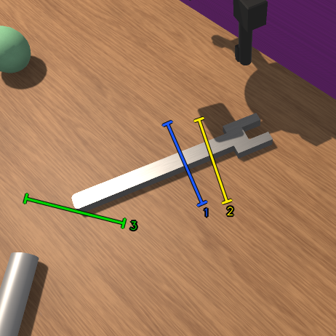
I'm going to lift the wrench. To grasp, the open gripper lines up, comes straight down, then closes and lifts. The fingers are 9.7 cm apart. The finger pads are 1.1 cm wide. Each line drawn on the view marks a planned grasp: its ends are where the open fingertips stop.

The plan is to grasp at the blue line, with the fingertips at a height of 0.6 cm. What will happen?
It's held firmly, and lifts cleanly.
